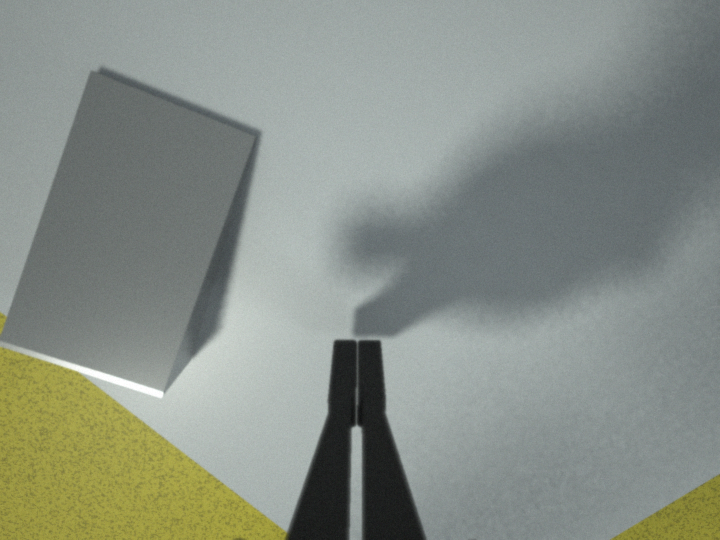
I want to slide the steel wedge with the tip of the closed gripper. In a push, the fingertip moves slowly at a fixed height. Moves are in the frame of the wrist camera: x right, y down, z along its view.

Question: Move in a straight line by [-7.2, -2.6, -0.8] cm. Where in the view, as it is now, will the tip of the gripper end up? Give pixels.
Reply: [136, 276]

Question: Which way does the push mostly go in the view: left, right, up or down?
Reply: left

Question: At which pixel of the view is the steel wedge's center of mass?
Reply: [129, 267]

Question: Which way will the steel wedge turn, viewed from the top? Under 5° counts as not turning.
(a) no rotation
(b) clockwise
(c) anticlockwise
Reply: a
